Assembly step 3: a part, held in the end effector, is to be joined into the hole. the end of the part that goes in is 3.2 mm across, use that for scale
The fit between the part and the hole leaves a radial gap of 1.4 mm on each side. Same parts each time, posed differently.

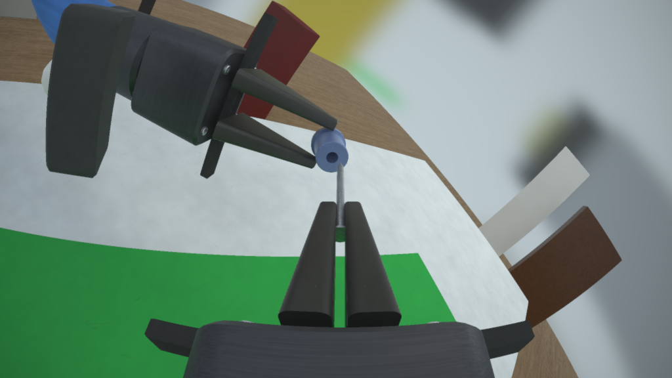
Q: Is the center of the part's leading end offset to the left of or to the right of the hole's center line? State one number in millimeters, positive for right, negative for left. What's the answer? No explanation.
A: 3.0
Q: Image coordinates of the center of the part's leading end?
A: [340, 162]
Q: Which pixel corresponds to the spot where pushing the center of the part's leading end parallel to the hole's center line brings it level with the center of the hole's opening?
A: [338, 156]
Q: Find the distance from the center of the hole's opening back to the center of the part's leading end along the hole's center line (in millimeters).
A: 7.8

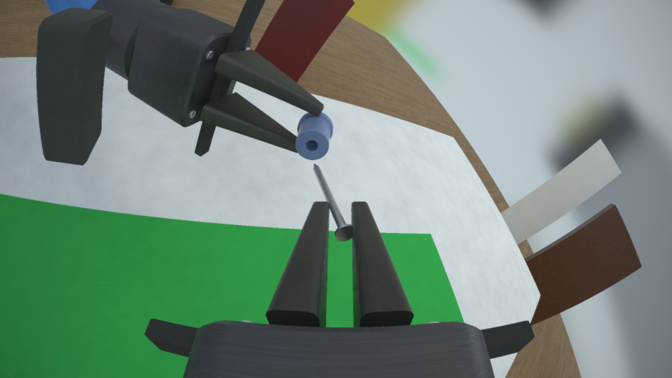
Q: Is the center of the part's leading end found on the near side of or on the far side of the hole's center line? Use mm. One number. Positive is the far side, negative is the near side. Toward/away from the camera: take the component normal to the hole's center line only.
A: 5.3
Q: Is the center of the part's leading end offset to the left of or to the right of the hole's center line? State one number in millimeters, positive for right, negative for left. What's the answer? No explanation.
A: 2.7
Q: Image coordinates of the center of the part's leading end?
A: [314, 163]
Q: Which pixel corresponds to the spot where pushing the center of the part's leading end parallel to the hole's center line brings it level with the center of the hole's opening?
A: [315, 156]
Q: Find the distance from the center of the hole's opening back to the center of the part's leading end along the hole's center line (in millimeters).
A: 7.6

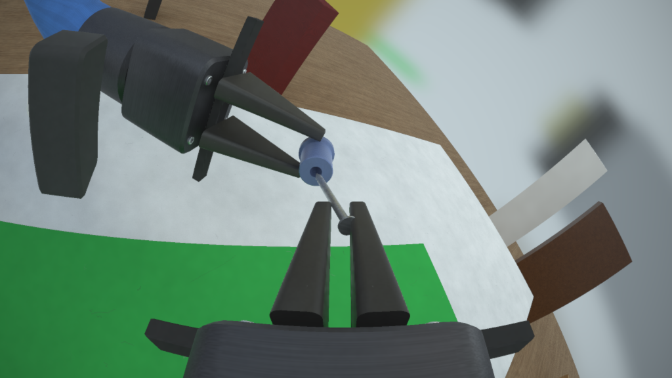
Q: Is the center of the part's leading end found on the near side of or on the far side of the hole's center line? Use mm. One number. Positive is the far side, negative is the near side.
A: 0.3
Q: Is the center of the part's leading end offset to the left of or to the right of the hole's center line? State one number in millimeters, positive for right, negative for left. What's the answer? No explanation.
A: 0.3
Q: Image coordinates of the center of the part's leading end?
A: [316, 173]
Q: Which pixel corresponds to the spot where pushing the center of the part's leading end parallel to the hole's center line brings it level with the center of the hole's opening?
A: [316, 172]
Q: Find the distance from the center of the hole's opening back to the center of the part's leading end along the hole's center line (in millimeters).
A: 1.2

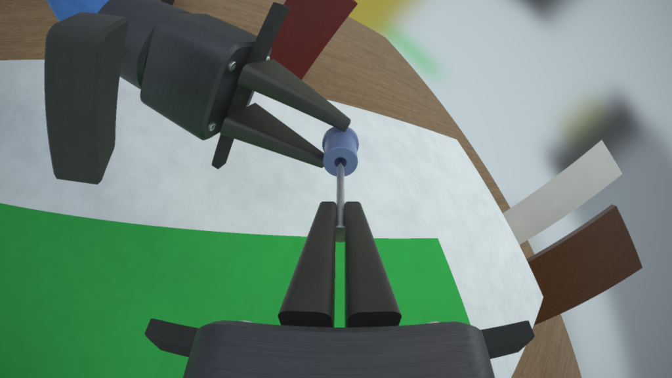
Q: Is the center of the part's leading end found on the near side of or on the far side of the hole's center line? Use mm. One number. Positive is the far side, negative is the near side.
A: 0.0
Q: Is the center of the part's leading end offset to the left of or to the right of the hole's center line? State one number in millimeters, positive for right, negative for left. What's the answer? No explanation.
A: 0.0
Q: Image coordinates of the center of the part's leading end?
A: [340, 162]
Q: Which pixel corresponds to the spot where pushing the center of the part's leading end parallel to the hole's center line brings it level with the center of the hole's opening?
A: [340, 162]
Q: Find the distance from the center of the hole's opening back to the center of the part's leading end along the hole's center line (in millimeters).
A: 0.2

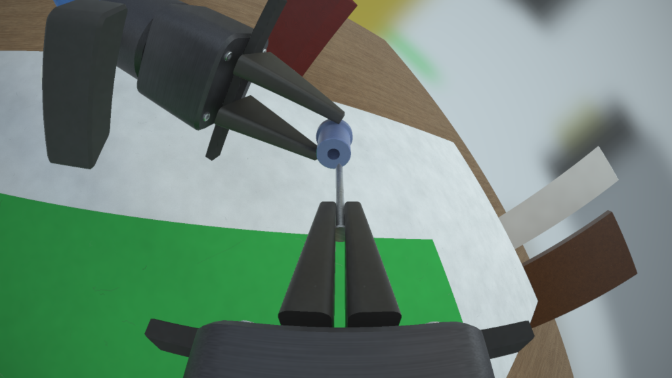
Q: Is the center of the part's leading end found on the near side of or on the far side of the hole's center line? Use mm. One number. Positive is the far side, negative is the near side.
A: 3.8
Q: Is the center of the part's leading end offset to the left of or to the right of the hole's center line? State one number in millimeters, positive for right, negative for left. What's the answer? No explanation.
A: 2.8
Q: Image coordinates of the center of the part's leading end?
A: [339, 163]
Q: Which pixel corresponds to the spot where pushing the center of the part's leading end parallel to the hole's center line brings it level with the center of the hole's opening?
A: [339, 161]
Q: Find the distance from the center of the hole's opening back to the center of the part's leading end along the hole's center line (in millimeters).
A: 1.7

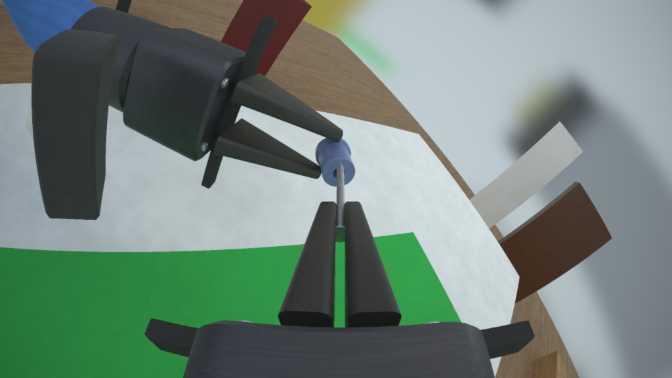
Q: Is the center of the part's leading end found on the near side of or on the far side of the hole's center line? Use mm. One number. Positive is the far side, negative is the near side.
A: -6.2
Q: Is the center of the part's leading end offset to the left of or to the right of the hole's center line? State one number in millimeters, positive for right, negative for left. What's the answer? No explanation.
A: 2.2
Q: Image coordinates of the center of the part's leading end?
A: [340, 162]
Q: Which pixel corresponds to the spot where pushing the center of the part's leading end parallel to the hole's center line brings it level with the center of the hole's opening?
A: [340, 161]
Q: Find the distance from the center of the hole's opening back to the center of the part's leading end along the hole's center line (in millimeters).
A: 1.5
